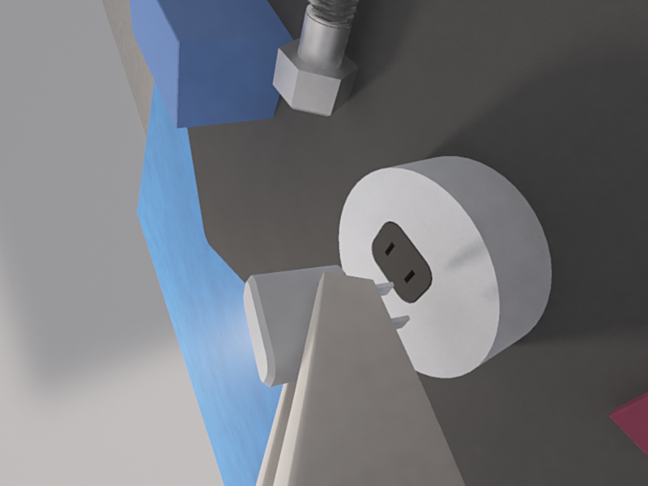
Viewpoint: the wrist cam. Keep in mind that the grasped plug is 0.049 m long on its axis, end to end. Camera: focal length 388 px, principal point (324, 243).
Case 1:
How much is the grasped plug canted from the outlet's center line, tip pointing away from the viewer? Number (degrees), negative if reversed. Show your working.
If it were straight, the grasped plug would be seen about 53° from end-on
It's seen about 58° from end-on
Its back end leans 58 - 53 = 5° away from the viewer, so its tip points toward the viewer
Final answer: -5

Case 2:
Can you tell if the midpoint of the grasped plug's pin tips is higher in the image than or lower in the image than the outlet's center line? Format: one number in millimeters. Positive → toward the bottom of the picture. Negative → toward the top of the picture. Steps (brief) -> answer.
Tip at (398, 304), outlet at (399, 262)
Gap along the axis ≈ 11.7 mm
Pushed straight in, it lands at (422, 293)
Its miss has a component of 37.2 px toward the bottom of the picture
Scale that way ≈ 2.84 px/mm
Offset = 37.2 / 2.84 = 13.1 mm
Final answer: 13.1

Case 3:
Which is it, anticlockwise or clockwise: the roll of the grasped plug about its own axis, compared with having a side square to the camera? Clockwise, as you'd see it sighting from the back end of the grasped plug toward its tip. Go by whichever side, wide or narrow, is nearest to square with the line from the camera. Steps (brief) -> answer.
Across its tip, its midline runs from (389, 286) to (406, 323)
Square to the camera, that would run from (393, 283) to (402, 325)
So it's rolled about 24° anticlockwise
Final answer: anticlockwise

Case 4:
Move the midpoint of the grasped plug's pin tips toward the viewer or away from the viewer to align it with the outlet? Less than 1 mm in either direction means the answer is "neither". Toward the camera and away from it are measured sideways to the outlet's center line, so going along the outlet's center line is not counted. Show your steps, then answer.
Tip at (398, 304), outlet at (399, 262)
Gap along the axis ≈ 11.7 mm
Pushed straight in, it lands at (422, 293)
Its miss has a component of 8.6 px toward the viewer
Scale that way ≈ 1.82 px/mm
Offset = 8.6 / 1.82 = 4.7 mm
Final answer: away

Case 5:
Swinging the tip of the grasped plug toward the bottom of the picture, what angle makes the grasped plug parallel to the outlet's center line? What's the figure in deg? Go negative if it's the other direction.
-12

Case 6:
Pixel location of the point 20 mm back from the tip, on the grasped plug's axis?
(344, 314)

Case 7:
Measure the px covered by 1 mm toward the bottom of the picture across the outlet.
2.8

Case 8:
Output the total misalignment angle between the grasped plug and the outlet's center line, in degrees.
13
